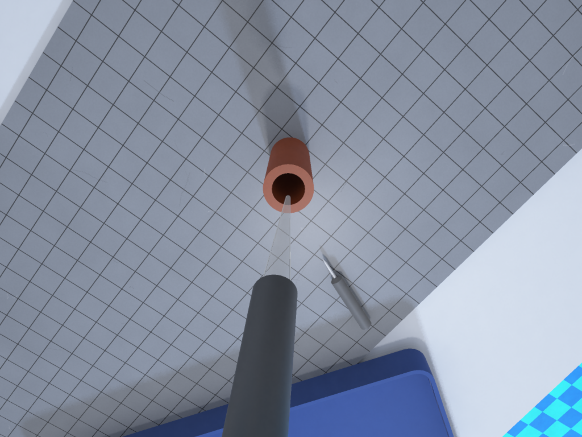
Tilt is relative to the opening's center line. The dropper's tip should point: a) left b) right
a
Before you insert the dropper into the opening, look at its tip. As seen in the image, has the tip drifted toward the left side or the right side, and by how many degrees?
The right side, 2 degrees
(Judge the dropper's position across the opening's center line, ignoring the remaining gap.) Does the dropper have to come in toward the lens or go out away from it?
out
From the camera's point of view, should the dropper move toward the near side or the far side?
Toward the far side.
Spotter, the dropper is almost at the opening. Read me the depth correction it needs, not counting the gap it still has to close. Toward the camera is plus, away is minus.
-3.1 mm
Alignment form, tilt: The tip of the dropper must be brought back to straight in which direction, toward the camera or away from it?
The tip must be brought back 8° away from the camera.
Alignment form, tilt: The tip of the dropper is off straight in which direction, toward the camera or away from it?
The tip is off straight by 8° toward the camera.
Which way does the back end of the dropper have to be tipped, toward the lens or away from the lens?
Toward the lens
